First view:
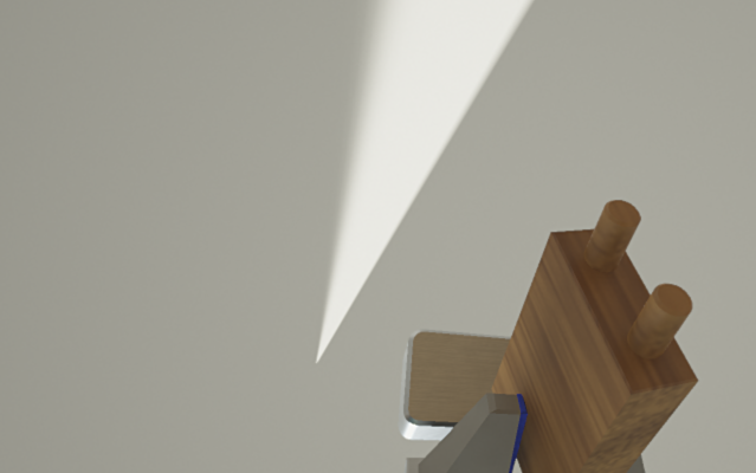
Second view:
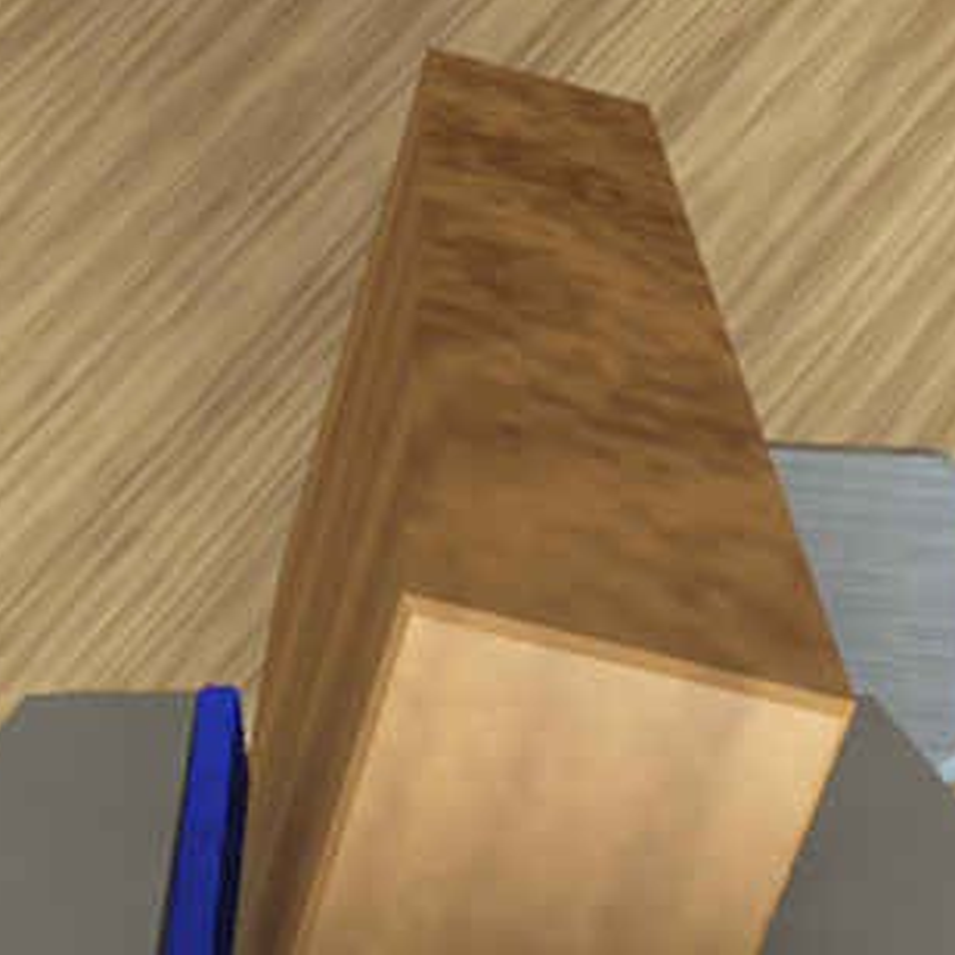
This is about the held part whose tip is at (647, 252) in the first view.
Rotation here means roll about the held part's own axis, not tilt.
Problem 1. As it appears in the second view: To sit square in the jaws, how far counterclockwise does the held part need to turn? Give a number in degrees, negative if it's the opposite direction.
15

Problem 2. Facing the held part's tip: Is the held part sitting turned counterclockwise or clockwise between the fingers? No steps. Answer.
Counterclockwise

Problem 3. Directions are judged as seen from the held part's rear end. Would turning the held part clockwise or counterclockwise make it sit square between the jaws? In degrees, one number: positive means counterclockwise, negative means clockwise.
15

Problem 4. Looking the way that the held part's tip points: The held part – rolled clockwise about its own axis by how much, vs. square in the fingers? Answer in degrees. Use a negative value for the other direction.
15
